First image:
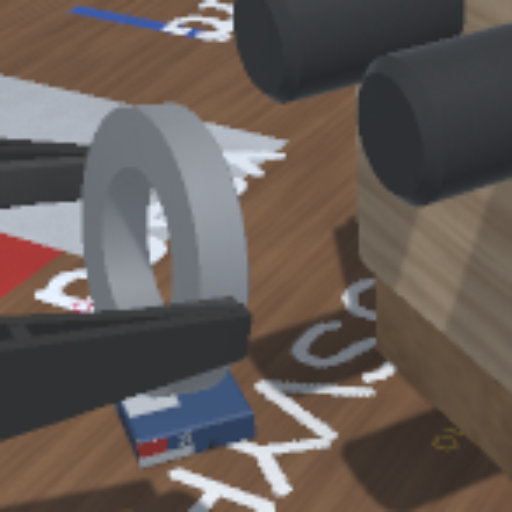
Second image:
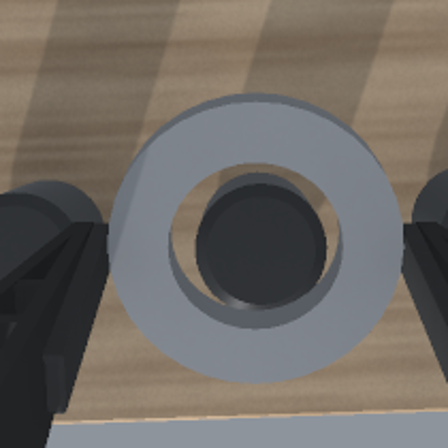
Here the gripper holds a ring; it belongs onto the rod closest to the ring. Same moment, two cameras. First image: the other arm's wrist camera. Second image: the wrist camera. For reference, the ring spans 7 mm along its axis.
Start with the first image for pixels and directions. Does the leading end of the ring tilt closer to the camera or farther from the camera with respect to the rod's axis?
farther
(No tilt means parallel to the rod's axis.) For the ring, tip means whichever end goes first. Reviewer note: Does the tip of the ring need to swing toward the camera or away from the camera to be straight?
The tip needs to swing 6° toward the camera.
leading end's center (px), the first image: (182, 246)
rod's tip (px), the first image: (389, 135)
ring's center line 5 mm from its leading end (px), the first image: (147, 251)
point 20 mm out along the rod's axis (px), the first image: (260, 172)
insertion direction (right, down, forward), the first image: [0.87, -0.27, 0.41]
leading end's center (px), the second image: (255, 232)
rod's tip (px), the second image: (261, 251)
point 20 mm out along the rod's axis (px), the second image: (263, 269)
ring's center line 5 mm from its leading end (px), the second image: (255, 243)
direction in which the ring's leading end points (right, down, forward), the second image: [0.01, -0.27, 0.96]
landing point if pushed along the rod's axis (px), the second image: (252, 208)
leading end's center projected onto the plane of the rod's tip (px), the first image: (393, 182)
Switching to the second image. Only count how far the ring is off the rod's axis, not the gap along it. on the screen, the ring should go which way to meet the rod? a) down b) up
a
